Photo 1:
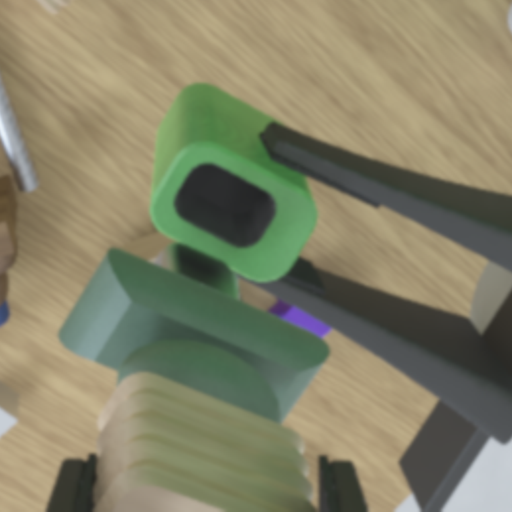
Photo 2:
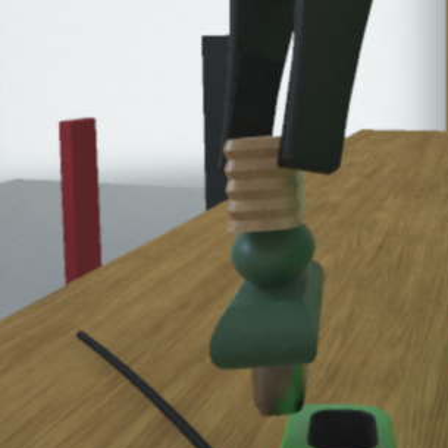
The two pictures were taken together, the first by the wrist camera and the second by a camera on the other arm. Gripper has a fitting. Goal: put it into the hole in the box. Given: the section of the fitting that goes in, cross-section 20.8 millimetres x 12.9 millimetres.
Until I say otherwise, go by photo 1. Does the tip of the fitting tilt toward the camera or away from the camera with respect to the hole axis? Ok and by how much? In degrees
toward, 8°
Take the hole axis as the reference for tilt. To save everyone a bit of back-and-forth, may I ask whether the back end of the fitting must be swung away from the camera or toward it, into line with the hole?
Toward
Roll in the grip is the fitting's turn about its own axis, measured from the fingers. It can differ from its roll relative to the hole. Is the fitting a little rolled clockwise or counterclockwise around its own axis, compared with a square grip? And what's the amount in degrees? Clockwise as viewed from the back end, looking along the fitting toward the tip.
clockwise, 29°
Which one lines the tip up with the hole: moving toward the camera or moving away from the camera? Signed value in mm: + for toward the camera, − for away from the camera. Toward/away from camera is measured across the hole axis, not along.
12.2
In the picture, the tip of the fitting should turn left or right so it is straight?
right
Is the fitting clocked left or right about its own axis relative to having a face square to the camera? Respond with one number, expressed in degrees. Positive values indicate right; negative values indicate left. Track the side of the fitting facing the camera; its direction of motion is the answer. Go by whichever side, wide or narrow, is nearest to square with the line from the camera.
33
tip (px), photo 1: (191, 268)
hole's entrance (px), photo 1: (225, 205)
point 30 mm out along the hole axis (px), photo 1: (232, 275)
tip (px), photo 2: (283, 398)
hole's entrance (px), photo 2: (342, 428)
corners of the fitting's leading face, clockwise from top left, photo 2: (266, 385), (306, 382), (301, 413), (257, 417)
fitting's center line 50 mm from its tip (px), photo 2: (271, 199)
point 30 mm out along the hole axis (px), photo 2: (346, 303)
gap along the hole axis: 6.3 mm
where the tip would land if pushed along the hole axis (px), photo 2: (282, 425)
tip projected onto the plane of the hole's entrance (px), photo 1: (191, 253)
